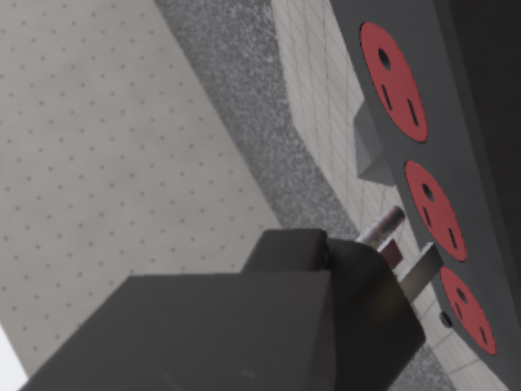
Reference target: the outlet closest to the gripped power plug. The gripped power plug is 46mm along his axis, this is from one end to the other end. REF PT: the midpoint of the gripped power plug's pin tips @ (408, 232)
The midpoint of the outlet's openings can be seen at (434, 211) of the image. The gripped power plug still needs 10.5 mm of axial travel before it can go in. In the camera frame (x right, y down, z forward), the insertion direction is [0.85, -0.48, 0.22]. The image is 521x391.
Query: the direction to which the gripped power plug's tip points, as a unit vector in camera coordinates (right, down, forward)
[0.59, -0.60, 0.54]

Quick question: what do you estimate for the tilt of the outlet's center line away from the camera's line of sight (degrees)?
74

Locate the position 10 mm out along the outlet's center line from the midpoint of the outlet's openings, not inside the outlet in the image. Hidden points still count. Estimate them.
(400, 231)

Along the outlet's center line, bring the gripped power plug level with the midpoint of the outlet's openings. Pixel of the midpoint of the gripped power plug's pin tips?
(446, 210)

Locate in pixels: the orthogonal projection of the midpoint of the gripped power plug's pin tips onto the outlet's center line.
(398, 232)

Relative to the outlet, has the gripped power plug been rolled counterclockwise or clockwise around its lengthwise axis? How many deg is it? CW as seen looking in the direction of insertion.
8° counterclockwise

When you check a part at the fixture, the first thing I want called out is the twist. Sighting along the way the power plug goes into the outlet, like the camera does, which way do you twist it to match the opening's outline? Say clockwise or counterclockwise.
clockwise

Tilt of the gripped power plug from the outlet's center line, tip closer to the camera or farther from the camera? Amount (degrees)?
20° farther

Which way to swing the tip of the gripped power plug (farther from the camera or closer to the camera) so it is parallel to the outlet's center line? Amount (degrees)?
20° closer

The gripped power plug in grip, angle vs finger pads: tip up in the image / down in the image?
Up

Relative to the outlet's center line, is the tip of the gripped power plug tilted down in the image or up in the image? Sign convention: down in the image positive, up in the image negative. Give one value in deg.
-15

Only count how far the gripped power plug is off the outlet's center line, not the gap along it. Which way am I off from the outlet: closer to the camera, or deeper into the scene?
Closer to the camera.
